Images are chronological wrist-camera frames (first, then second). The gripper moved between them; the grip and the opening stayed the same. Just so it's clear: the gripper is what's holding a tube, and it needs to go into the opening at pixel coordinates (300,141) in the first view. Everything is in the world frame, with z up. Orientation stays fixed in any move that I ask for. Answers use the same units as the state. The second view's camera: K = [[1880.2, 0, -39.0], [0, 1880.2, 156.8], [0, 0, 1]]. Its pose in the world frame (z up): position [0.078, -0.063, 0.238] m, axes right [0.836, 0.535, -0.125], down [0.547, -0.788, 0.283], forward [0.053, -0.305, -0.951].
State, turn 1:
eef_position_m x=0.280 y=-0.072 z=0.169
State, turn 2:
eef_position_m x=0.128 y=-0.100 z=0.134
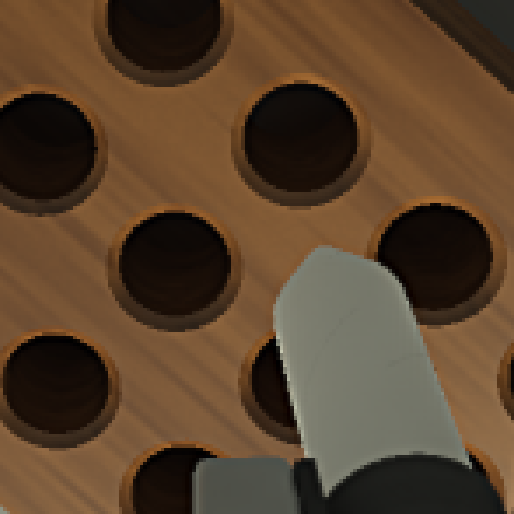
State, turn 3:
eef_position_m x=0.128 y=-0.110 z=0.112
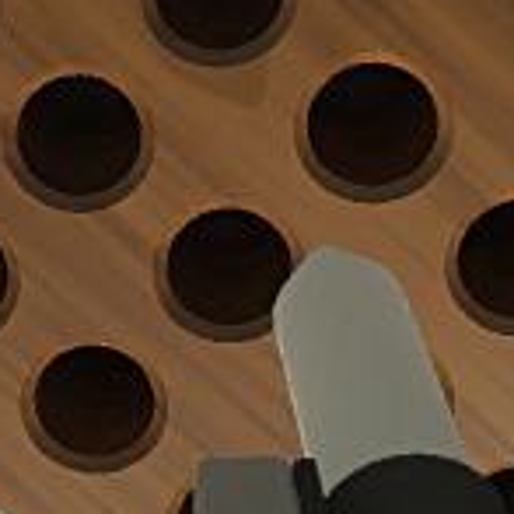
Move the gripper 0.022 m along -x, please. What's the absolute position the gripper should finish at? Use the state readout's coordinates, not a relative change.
x=0.106 y=-0.110 z=0.112
